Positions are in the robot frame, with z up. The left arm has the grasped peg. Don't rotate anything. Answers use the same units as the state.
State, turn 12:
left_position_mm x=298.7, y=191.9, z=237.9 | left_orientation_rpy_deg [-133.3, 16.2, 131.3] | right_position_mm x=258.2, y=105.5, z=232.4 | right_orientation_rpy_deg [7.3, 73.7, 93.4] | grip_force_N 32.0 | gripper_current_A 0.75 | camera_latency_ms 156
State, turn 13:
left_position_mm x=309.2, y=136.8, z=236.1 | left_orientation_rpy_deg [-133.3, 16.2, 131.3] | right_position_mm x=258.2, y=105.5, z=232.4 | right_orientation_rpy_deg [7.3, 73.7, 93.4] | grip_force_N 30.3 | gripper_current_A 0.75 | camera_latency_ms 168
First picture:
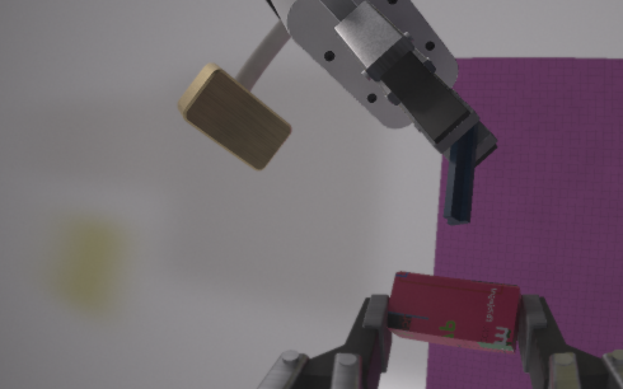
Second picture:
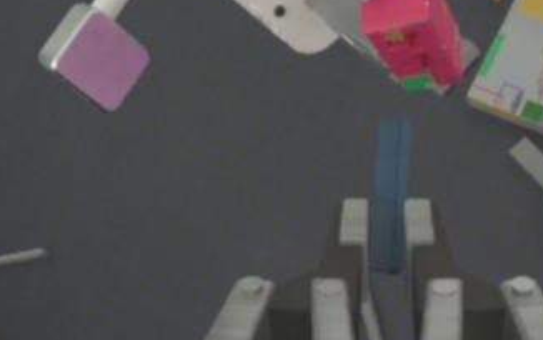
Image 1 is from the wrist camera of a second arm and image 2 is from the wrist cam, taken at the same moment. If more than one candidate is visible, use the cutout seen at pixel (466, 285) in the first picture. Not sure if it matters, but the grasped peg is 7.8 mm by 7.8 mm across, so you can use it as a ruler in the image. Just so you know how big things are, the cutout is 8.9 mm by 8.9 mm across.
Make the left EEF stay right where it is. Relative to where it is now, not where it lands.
x=0.0, y=0.0, z=0.0
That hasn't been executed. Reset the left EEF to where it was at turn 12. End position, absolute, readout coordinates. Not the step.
x=298.7, y=191.9, z=237.9
